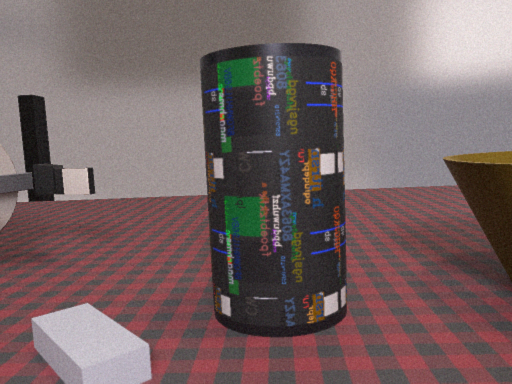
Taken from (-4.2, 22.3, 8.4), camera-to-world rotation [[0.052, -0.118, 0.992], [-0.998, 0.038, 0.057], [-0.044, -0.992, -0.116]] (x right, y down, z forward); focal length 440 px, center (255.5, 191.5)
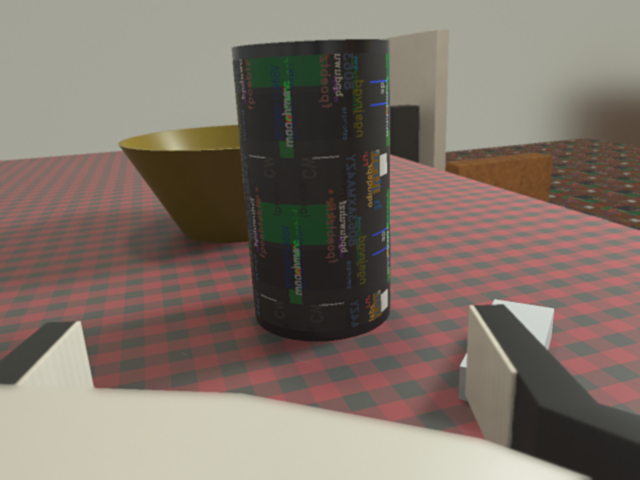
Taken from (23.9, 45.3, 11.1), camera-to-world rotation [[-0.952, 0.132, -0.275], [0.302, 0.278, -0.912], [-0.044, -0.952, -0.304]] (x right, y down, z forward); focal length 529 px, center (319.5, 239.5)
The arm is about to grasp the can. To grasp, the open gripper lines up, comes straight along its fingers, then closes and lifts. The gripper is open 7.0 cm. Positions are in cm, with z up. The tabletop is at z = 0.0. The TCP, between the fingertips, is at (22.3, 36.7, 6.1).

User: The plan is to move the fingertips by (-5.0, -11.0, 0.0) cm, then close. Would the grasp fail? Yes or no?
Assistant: Yes

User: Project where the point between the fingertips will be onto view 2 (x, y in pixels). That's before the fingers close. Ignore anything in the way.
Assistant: (336, 201)

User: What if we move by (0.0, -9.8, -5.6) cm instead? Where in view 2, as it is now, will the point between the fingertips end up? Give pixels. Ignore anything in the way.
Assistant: (229, 364)

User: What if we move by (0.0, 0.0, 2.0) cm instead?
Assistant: (269, 255)
